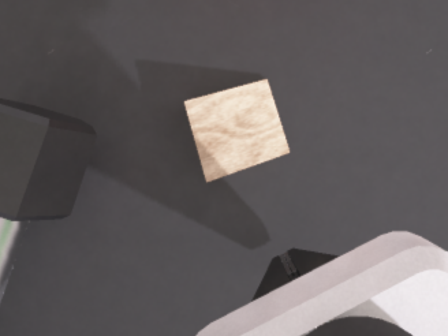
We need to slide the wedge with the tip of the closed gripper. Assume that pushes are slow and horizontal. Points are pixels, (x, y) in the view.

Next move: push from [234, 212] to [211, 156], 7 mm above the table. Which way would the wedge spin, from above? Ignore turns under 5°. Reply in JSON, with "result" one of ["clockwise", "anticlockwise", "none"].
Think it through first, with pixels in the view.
In the view, it goes mostly up.
The center of mass is at [227, 130].
The push's line passes left of the center of mass.
Pushing up, left of the center of mass, turns it clockwise.
Answer: {"result": "clockwise"}
